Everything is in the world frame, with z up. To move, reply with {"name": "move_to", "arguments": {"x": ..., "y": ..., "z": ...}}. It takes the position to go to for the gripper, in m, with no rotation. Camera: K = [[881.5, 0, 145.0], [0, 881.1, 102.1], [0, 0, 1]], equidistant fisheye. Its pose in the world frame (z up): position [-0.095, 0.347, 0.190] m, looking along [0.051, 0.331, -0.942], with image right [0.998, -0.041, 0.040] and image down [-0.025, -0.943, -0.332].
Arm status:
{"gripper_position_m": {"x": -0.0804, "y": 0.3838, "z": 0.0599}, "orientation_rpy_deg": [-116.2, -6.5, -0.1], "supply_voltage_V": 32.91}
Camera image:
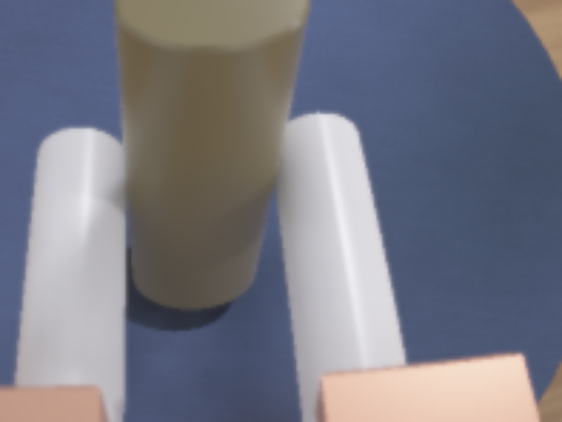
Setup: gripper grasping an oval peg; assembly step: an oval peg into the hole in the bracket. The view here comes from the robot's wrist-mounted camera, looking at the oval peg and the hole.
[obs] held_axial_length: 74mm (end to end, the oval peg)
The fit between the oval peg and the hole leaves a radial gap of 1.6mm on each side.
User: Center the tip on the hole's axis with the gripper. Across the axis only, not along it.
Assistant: {"name": "move_to", "arguments": {"x": -0.0847, "y": 0.3827, "z": 0.0599}}
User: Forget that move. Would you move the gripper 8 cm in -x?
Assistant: {"name": "move_to", "arguments": {"x": -0.1604, "y": 0.3838, "z": 0.0599}}
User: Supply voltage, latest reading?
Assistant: 32.91 V
